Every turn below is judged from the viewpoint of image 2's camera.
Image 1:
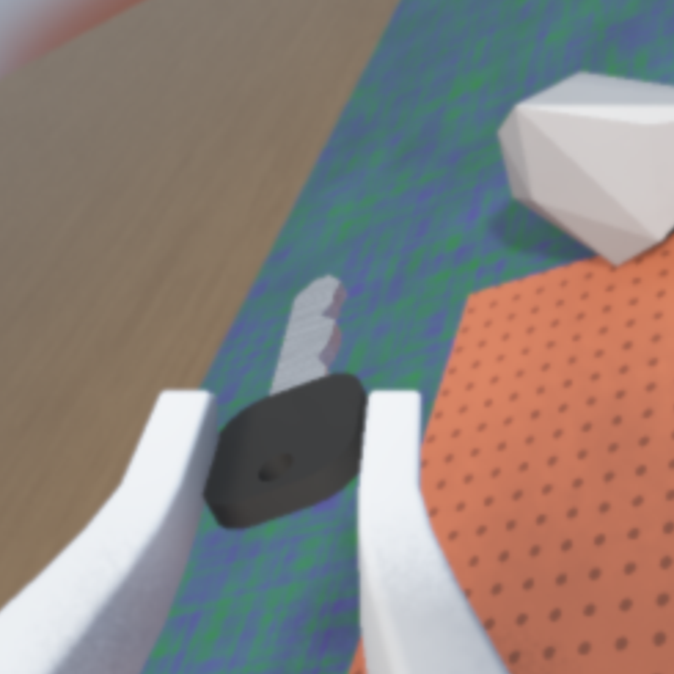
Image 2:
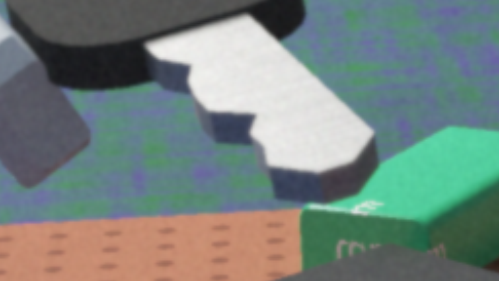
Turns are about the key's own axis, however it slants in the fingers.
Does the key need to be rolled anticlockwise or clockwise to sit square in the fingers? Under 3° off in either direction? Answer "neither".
Anticlockwise
